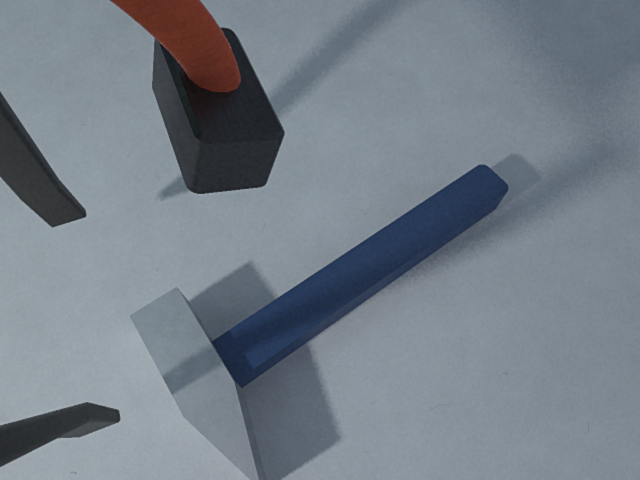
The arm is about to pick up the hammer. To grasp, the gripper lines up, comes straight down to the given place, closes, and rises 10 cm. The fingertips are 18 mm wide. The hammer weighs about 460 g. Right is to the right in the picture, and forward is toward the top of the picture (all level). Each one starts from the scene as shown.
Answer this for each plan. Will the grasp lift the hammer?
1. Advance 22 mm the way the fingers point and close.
No.
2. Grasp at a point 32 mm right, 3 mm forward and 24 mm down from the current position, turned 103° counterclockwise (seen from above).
Yes.
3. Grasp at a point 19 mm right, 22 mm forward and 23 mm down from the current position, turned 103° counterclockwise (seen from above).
No.
